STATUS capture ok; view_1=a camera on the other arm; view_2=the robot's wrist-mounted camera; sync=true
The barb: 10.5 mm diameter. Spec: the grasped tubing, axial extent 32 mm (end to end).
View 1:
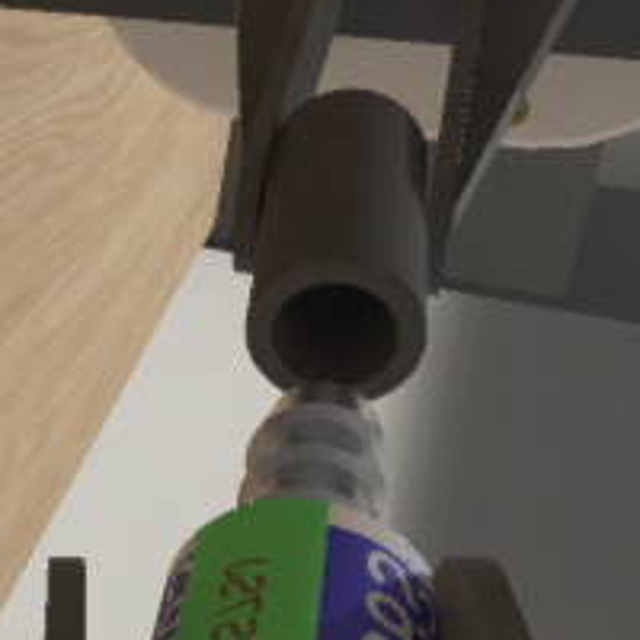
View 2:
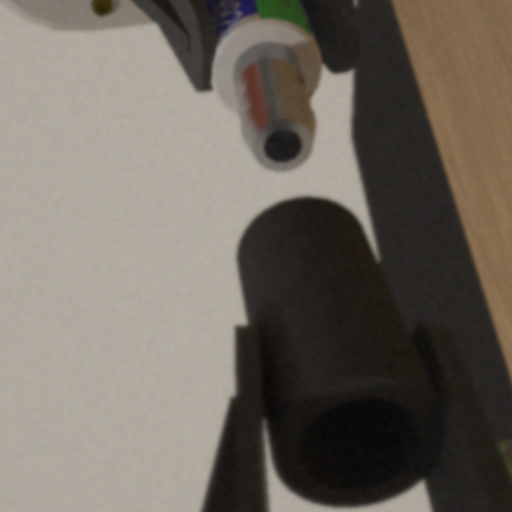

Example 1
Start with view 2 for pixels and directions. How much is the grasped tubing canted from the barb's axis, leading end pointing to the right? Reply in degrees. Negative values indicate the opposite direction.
-2
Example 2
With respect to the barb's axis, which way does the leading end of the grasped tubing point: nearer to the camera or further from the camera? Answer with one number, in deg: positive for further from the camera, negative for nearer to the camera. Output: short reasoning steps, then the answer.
If it were straight, the grasped tubing would be seen about 39° from end-on
It's seen about 33° from end-on
Its rear end leans 39 - 33 = 6° nearer to the camera, so its leading end points further from the camera
=> +6
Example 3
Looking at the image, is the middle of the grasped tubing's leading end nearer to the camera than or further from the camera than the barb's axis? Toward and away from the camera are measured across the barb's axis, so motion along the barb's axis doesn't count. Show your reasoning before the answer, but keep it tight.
View 2: leading end at (301, 253), barb at (283, 146)
View 1: leading end at (334, 336), barb at (322, 429)
Let g be the gap along the axis, d the offset away from view 2's camera, and s the offset to the right in view 2
s ≈ -0.6 mm
In view 2 it looks 12.7 mm out along the axis: 0.53 g + 0.85 d = 12.7
In view 1 it looks 8.1 mm out along the axis: 0.52 g - 0.83 d + 0.17 s = 8.1
Solving: g = 19.9 mm, d = 2.6 mm
=> further
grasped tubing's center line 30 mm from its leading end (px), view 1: (348, 168)
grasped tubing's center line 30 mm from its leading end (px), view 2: (355, 430)
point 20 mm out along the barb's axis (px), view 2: (303, 236)
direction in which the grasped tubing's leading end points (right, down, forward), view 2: [-0.09, -0.53, 0.84]
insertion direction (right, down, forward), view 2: [-0.07, -0.62, 0.78]
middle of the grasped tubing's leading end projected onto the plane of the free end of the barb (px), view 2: (282, 163)
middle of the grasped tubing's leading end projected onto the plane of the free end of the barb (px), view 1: (319, 460)
